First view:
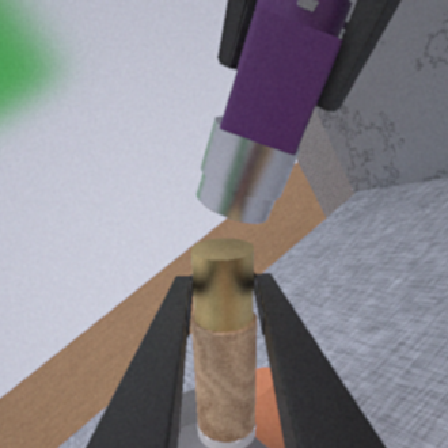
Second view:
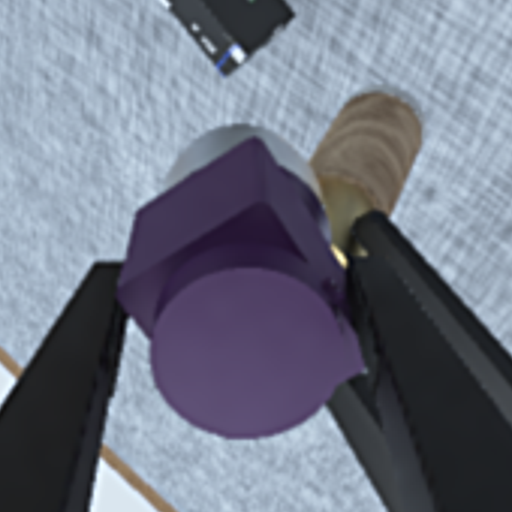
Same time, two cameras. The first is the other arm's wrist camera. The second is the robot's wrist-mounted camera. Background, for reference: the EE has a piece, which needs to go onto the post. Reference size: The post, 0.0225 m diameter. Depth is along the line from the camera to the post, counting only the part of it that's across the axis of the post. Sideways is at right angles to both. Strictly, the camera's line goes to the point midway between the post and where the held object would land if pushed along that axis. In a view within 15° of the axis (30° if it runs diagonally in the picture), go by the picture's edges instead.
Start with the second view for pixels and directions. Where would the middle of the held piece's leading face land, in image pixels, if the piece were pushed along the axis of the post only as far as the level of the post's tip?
(251, 178)
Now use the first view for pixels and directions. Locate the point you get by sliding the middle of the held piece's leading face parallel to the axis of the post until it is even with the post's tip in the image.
(232, 226)
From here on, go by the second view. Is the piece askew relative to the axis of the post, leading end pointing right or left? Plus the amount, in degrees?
left, 13°
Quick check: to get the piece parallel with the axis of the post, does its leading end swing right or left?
right
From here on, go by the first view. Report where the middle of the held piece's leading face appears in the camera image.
(232, 205)
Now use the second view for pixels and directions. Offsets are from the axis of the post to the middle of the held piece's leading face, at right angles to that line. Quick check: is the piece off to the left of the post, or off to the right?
It's off to the left.
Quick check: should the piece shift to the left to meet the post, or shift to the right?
It should shift to the right.
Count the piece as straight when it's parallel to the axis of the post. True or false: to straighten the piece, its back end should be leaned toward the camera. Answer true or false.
false
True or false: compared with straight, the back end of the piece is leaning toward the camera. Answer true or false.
true
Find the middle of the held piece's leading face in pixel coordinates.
(239, 194)
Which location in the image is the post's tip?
(302, 277)
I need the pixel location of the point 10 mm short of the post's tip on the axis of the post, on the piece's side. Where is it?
(290, 300)
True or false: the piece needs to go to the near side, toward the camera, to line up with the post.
False
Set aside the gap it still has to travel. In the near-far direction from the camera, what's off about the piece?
It's too near the camera.
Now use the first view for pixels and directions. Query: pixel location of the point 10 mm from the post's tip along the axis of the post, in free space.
(221, 220)
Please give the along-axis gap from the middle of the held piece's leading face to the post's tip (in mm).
8.3 mm
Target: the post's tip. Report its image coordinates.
(222, 248)
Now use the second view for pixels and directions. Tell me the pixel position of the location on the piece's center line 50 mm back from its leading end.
(243, 294)
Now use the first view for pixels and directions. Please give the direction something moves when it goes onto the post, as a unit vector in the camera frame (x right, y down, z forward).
[0.04, 0.87, 0.50]
